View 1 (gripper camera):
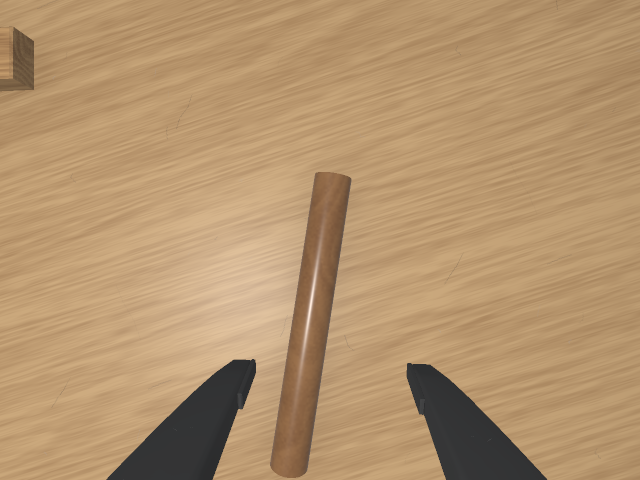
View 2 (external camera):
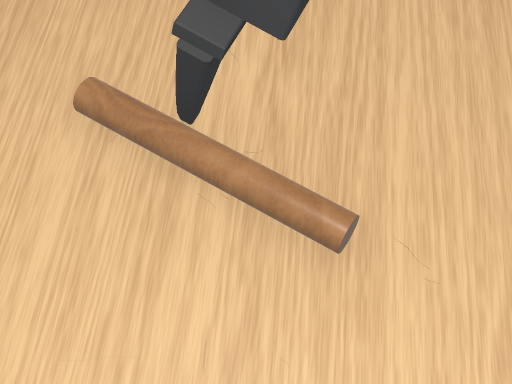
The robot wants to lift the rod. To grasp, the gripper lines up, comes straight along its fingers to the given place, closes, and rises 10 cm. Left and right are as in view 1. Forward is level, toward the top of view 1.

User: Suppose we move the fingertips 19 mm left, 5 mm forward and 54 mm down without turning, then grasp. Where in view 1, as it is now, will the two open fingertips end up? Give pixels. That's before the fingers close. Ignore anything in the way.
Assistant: [242, 318] and [343, 320]

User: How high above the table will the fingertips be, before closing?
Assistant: 9 mm

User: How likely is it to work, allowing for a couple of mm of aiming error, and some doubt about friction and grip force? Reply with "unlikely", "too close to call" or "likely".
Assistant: likely
